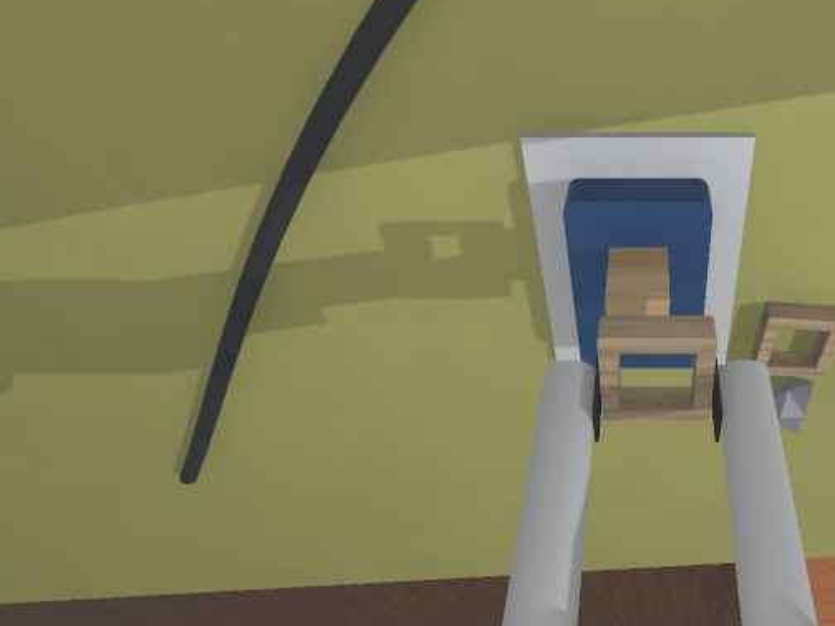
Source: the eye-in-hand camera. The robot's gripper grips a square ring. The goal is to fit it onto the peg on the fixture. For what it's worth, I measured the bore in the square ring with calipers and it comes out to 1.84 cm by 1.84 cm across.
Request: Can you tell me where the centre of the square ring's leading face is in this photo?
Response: (656, 359)

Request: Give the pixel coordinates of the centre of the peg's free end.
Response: (637, 324)

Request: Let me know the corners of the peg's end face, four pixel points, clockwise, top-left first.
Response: (604, 299), (669, 299), (668, 347), (608, 347)

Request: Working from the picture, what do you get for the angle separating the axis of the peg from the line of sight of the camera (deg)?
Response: 40

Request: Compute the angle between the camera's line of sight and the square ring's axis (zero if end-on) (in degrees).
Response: 39

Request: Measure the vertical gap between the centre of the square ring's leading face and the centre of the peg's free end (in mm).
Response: 15

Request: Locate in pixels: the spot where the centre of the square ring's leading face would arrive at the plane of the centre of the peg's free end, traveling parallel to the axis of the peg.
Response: (656, 321)

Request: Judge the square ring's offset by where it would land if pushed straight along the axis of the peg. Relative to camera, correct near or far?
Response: Far

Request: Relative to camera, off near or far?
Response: Near
